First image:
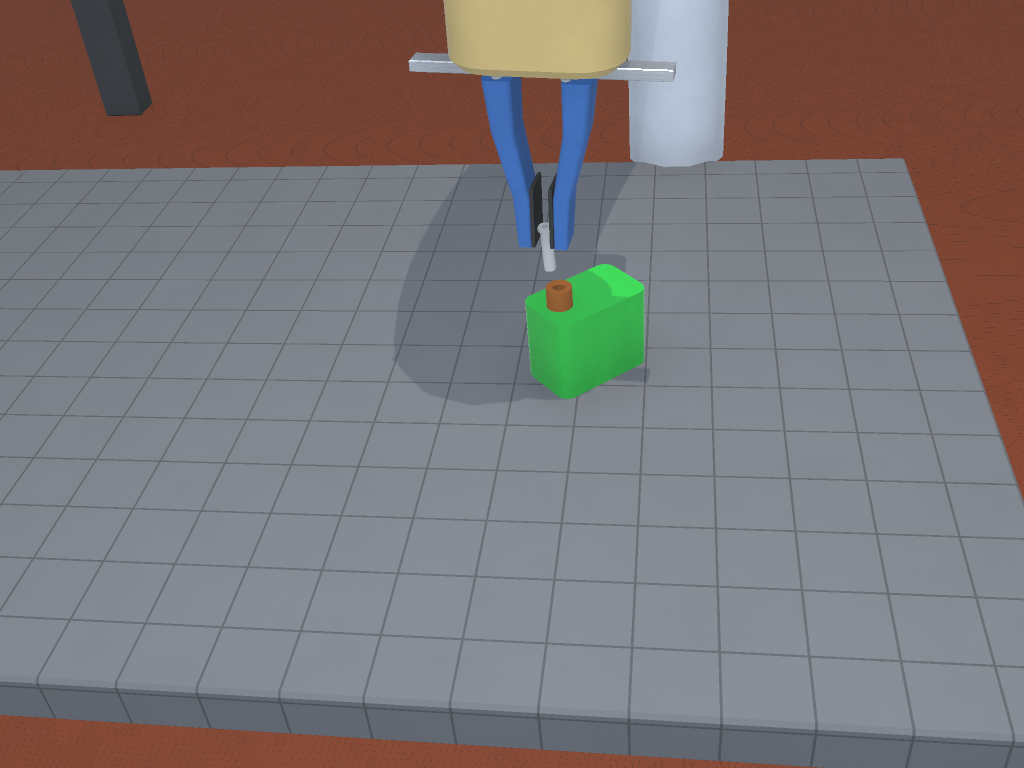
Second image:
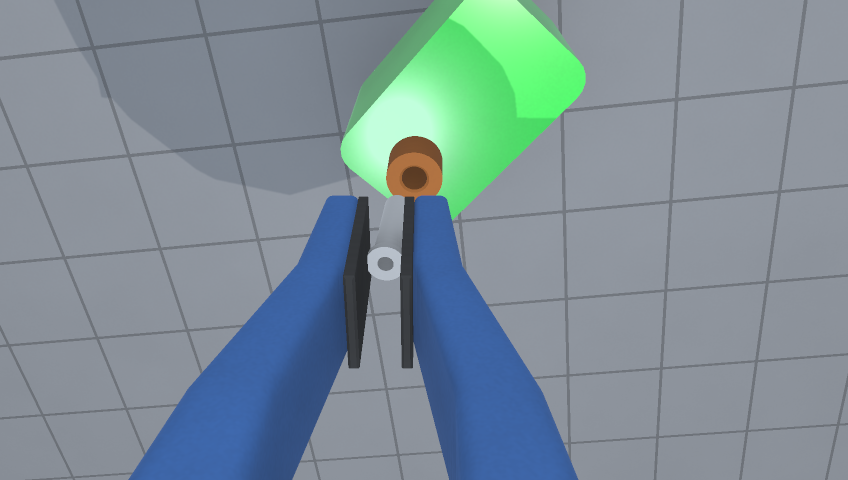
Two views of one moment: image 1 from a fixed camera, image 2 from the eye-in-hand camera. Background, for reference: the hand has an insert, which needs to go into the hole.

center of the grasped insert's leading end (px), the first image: (550, 268)
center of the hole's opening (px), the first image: (558, 286)
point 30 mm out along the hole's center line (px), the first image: (556, 239)
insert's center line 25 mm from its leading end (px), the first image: (545, 229)
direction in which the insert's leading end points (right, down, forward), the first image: [0.12, 0.78, 0.61]
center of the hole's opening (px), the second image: (414, 179)
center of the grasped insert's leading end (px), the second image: (397, 206)
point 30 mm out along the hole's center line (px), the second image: (409, 232)
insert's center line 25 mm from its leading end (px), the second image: (386, 259)
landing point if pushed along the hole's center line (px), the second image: (400, 185)
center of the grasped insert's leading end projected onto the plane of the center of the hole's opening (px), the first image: (551, 288)

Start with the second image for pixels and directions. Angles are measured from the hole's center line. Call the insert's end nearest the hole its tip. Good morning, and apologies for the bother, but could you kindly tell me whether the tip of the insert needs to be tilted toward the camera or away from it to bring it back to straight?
Away

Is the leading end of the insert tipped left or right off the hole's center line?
right

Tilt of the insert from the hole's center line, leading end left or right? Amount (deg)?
right, 2°

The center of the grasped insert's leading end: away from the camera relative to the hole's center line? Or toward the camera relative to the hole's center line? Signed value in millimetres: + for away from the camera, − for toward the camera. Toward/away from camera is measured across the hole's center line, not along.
2.3

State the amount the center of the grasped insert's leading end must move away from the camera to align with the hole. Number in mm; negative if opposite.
-2.3
